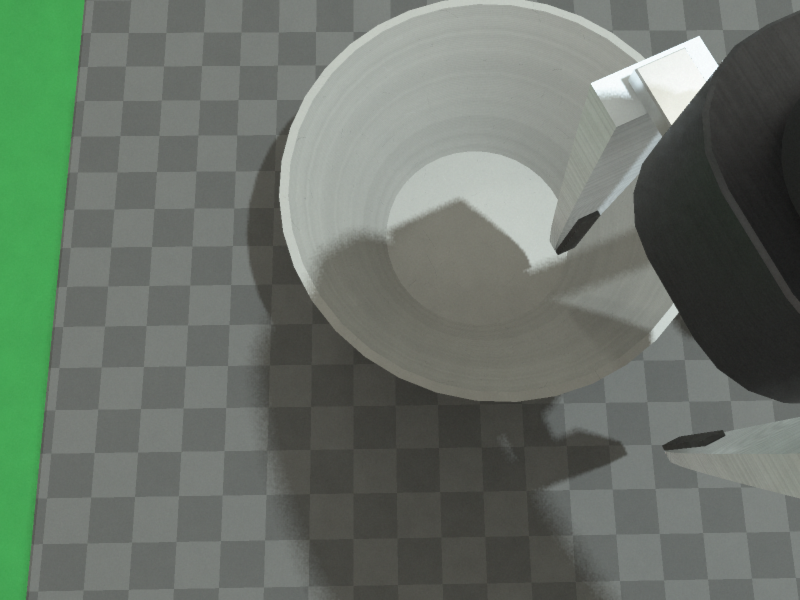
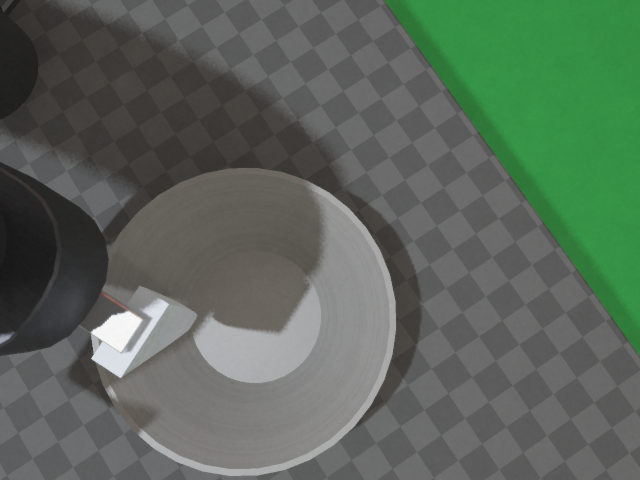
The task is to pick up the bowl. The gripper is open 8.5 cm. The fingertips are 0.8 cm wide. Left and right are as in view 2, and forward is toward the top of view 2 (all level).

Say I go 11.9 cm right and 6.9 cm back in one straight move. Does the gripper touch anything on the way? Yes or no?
Yes
